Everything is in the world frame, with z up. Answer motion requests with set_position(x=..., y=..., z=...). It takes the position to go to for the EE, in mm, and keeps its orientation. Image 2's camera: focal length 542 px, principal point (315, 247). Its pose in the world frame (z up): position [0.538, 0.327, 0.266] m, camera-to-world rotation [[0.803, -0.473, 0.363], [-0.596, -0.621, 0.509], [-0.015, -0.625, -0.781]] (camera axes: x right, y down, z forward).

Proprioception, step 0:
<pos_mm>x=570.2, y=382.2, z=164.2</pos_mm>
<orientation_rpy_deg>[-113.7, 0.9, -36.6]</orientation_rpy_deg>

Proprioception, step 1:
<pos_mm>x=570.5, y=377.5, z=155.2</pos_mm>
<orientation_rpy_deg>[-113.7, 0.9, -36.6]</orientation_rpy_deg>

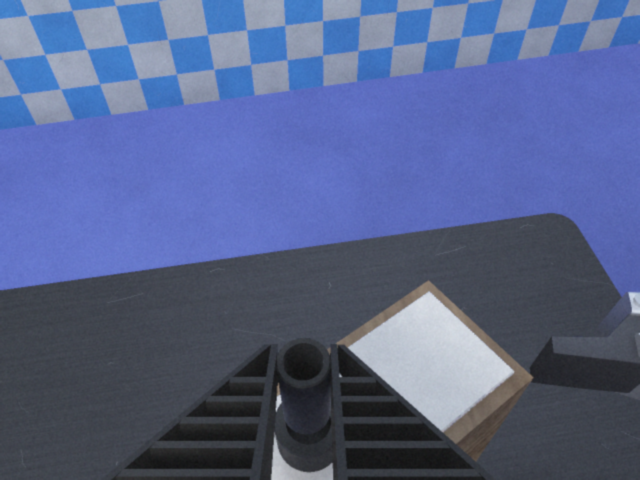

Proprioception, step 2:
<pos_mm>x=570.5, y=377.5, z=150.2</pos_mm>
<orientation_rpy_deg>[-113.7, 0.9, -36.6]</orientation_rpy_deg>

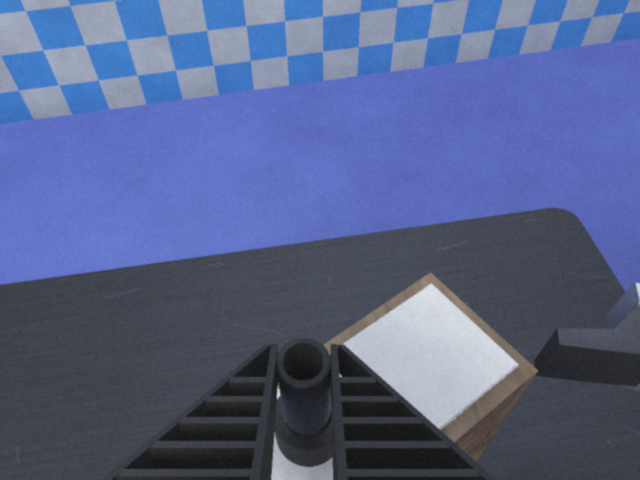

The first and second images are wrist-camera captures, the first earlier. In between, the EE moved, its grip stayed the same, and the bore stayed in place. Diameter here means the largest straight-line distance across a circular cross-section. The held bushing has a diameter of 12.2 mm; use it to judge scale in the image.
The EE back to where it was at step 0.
set_position(x=570.2, y=382.2, z=164.2)
